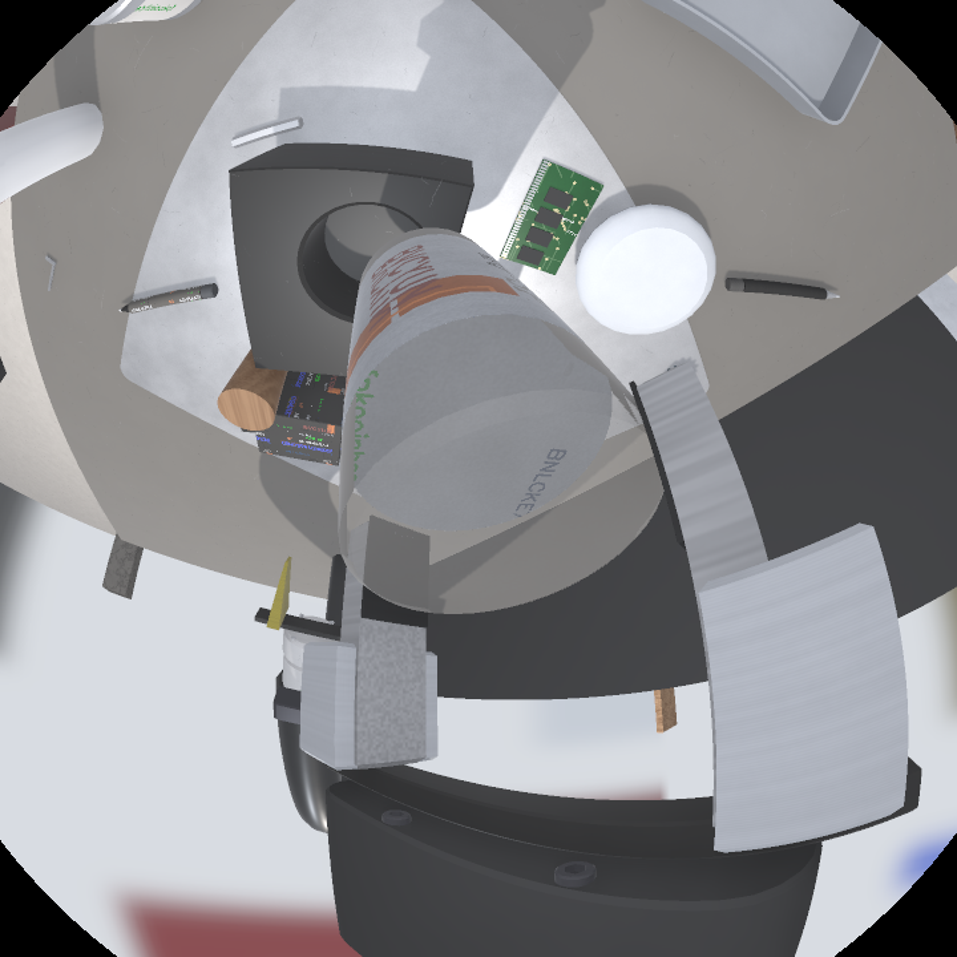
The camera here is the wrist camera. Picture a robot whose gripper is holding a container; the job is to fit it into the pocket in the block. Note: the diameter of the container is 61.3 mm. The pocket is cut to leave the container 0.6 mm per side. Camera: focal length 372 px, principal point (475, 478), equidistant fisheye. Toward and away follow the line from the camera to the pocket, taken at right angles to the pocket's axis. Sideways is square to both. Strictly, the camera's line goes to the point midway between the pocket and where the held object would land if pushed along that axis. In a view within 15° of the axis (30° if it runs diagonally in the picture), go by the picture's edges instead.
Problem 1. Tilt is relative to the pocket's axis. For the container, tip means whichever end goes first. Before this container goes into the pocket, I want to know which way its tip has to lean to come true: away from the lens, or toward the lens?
Toward the lens
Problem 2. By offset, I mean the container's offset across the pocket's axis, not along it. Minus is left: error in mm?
31.0 mm
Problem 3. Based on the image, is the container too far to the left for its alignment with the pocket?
No
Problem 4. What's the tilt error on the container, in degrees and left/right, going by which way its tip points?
7° left
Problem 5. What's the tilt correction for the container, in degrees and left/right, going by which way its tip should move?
7° right
